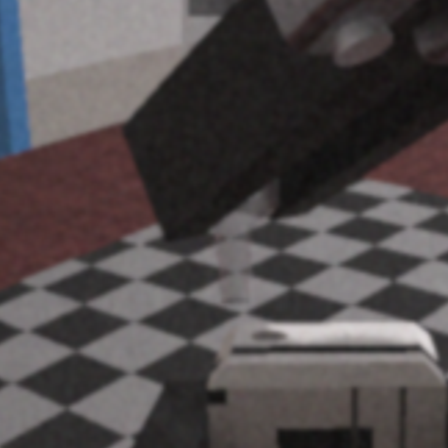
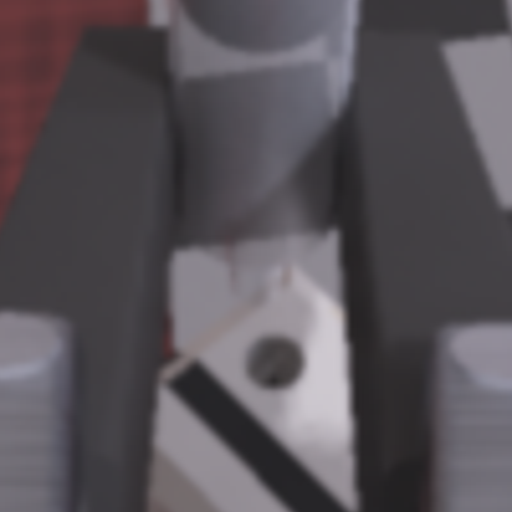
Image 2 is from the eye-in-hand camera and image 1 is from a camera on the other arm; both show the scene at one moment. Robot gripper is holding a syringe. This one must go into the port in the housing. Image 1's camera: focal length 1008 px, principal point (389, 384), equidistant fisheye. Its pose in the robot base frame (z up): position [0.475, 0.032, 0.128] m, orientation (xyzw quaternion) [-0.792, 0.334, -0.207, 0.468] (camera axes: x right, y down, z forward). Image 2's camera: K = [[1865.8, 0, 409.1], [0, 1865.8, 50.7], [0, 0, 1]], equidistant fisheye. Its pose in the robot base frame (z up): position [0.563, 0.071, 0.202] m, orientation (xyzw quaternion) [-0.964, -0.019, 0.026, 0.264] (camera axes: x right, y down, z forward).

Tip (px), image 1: (235, 301)
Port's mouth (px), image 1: (268, 336)
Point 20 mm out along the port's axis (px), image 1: (265, 173)
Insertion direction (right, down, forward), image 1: [-0.01, 0.94, 0.33]
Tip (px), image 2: (255, 285)
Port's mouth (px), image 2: (274, 362)
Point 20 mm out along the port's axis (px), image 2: (280, 219)
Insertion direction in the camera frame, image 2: [-0.08, 0.60, 0.80]
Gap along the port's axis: 3.9 mm
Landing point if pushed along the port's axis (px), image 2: (254, 311)
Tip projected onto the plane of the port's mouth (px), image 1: (236, 332)
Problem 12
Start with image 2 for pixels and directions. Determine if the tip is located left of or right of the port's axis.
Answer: Left
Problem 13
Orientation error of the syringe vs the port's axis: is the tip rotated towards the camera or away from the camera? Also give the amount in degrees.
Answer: 0°
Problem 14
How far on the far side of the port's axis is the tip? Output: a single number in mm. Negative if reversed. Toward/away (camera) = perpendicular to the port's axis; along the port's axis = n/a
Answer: 4.2
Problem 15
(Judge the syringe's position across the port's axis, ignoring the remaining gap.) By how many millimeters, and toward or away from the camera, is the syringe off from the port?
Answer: 4.2 mm away from the camera.
